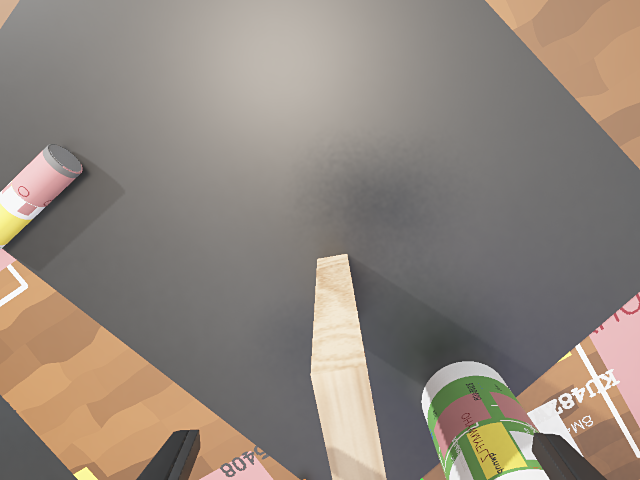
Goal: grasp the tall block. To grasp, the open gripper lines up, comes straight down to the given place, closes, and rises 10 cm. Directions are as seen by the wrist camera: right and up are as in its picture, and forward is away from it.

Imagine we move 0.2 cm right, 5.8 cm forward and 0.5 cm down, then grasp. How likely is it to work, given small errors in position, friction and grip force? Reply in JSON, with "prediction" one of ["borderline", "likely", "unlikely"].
{"prediction": "likely"}
